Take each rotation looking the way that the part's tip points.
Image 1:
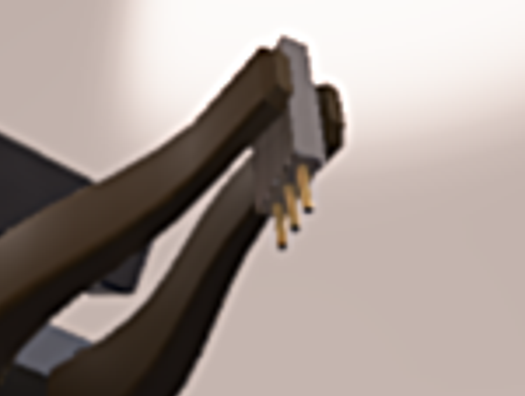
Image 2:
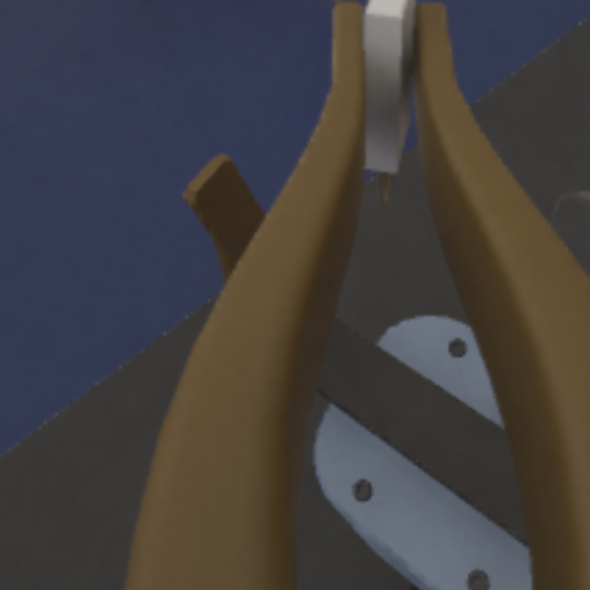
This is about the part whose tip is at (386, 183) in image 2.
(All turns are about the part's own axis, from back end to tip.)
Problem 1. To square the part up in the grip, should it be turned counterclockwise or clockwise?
counterclockwise
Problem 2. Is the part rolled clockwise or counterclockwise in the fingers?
clockwise
